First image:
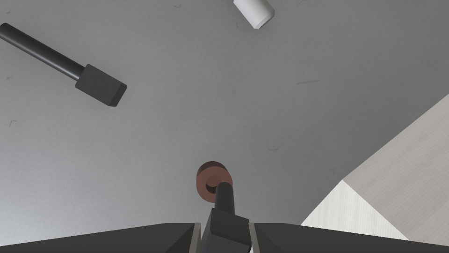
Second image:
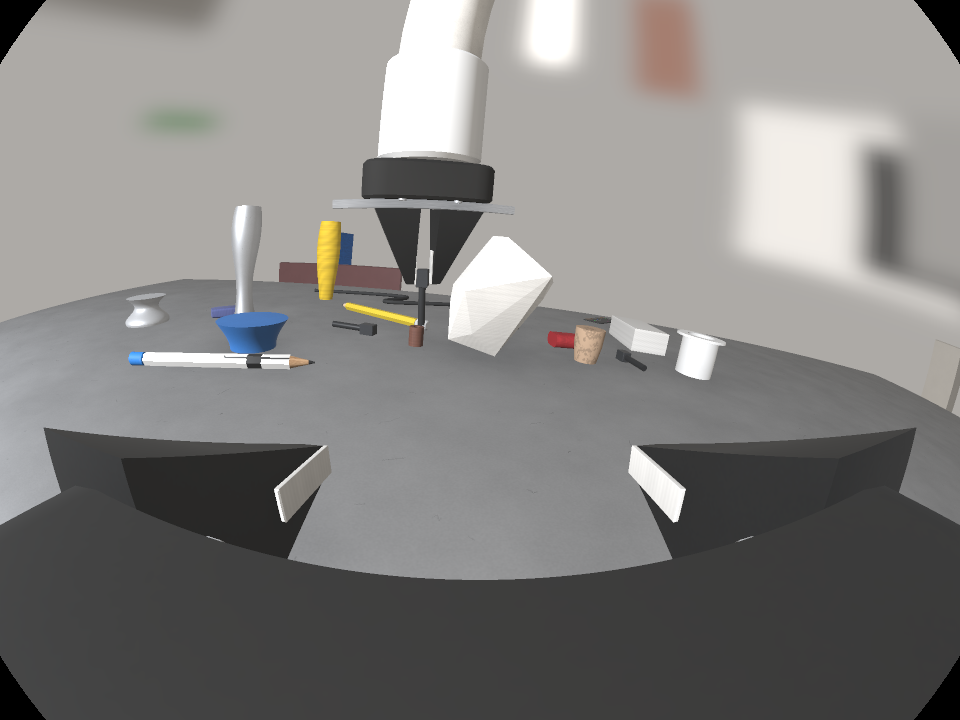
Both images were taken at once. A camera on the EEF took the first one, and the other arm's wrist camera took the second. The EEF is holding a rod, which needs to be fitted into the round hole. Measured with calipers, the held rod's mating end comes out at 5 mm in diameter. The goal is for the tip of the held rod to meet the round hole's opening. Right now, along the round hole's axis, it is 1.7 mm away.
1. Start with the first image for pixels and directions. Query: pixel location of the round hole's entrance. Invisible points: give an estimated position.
(214, 184)
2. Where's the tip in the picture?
(224, 190)
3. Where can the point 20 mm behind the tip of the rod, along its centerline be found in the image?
(224, 216)
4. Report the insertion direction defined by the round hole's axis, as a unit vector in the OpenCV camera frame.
[-0.08, -0.02, 1.00]
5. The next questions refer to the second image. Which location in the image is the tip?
(421, 324)
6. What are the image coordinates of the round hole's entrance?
(416, 326)
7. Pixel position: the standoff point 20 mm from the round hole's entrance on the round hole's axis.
(419, 298)
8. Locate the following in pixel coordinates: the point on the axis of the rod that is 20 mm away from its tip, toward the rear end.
(421, 297)
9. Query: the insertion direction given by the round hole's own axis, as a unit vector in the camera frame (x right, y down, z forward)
[-0.12, 0.95, 0.28]
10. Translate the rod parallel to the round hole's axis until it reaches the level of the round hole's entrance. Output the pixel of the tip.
(421, 327)
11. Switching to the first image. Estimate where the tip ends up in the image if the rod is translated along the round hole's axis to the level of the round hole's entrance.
(224, 189)
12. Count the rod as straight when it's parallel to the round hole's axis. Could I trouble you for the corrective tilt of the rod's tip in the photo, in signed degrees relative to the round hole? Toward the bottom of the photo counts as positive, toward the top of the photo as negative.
+6°
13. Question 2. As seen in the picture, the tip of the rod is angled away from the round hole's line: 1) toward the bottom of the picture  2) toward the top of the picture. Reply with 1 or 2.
2
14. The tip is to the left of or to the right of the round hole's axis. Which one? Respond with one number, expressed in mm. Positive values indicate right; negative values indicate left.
+3
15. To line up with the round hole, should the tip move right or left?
left
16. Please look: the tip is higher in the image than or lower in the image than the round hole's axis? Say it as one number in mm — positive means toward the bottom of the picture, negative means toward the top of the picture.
+1
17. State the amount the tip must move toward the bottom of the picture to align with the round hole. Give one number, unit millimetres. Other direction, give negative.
-1
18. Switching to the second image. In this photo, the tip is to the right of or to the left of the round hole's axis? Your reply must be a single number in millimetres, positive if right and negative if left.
+3
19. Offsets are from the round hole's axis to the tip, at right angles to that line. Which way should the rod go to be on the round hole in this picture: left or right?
left
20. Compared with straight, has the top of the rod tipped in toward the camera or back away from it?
It has tipped 7 degrees in toward the camera.
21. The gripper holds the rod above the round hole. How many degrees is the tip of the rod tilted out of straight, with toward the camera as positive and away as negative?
-7°
